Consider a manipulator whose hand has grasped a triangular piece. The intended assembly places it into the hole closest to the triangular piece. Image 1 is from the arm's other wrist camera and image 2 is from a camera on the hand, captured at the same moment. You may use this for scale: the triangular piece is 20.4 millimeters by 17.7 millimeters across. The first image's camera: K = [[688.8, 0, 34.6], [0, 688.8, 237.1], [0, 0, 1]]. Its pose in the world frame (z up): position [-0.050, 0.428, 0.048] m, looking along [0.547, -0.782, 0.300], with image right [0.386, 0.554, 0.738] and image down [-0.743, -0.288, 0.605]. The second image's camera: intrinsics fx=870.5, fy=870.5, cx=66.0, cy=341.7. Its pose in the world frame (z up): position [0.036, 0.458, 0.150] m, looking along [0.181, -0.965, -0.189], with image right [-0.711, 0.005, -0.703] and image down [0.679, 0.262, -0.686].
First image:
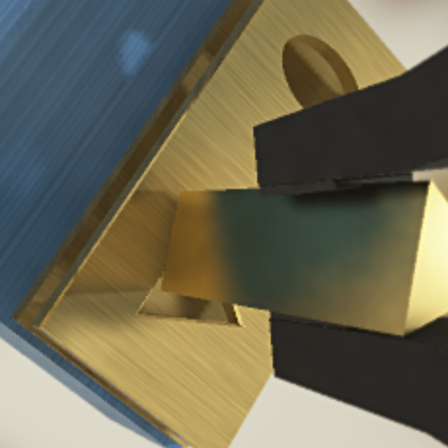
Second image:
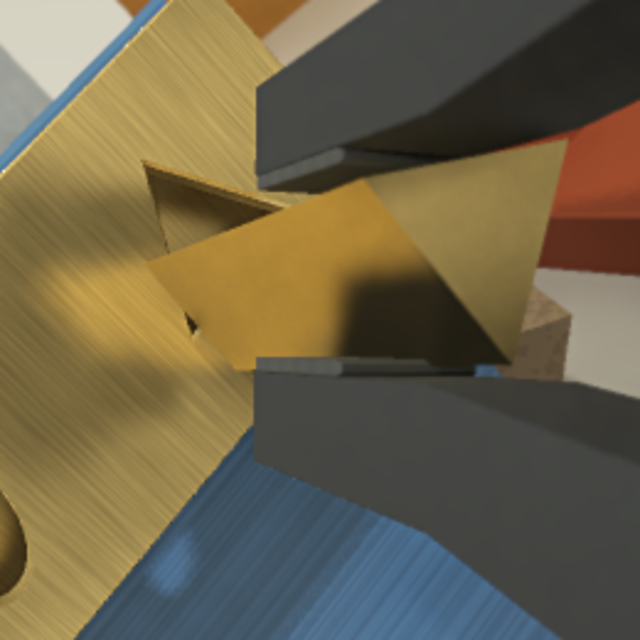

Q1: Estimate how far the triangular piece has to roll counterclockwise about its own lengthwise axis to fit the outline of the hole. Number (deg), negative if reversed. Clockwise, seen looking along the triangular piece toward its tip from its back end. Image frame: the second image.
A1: -25

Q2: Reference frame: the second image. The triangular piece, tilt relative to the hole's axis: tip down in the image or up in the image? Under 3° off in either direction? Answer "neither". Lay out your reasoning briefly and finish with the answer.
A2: Tip at (218,290)
50 mm back along its center line: (447,235)
If it were straight, that would be at (463,253)
The difference has a component of 20.5 px up in the image
At about 11.27 px/mm, that's 20.5 / 11.27 = 1.8 mm
Its back end leans asin(1.8 / 50) = 2° that way, so its tip points down in the image
Answer: neither

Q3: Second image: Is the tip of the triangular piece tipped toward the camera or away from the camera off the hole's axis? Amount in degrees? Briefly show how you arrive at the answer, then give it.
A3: If it were straight, the triangular piece would be seen about 26° from end-on
It's seen about 24° from end-on
Its back end leans 26 - 24 = 2° toward the camera, so its tip points away from the camera
Answer: away, 2°
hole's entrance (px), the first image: (195,284)
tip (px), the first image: (193,246)
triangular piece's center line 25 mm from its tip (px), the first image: (282,253)
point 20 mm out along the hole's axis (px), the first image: (261,292)
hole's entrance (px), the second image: (215,236)
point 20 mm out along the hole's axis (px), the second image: (285,216)
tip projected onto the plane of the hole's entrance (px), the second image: (216,290)
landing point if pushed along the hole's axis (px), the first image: (191,246)

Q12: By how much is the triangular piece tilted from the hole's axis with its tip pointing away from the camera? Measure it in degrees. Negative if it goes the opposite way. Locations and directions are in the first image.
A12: -2

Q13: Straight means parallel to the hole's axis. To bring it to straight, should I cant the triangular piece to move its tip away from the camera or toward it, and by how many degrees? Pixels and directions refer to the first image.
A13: Tip away from the camera, 2°
